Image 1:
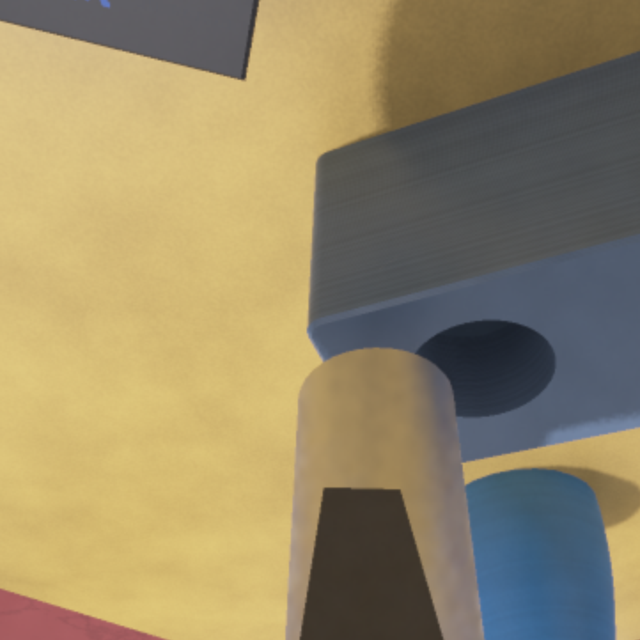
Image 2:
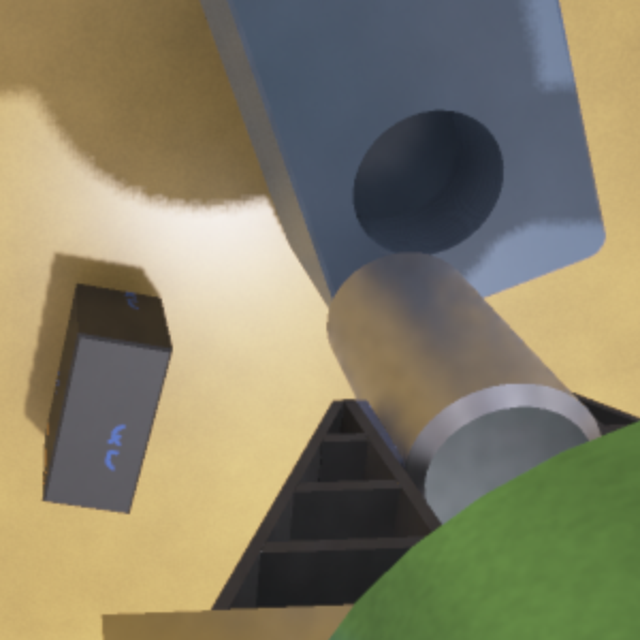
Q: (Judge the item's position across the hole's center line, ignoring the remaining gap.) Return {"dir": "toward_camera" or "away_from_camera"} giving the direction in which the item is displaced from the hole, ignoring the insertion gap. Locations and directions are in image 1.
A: {"dir": "toward_camera"}
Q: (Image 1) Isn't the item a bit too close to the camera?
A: Yes
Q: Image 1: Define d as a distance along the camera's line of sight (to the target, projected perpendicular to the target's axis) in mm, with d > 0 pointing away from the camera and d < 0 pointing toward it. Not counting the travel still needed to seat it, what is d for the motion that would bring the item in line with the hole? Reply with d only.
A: 9.8
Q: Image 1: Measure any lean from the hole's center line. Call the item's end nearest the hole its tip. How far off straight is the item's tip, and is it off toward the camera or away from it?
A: 2°, away from the camera
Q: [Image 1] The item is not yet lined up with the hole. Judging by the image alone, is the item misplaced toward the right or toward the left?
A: Toward the left
